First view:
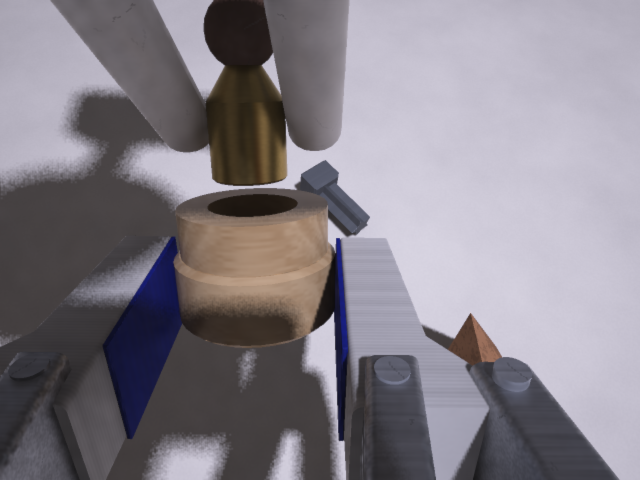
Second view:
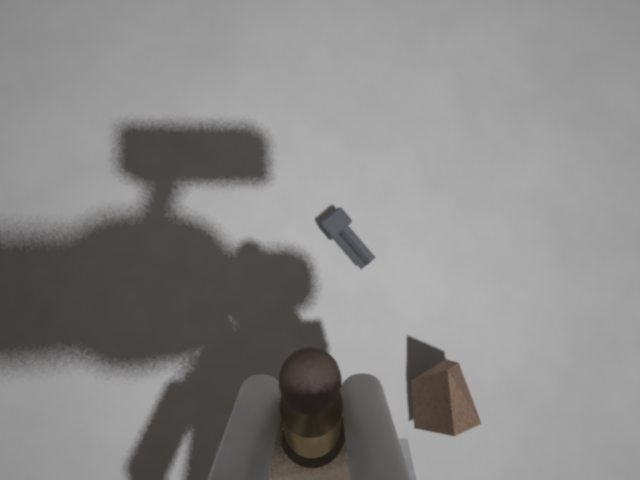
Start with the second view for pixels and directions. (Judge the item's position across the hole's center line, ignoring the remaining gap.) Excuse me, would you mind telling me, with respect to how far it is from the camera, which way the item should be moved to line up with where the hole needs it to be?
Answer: Farther from the camera

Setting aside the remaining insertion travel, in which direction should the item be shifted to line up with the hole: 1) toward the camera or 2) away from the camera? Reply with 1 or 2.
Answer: 2
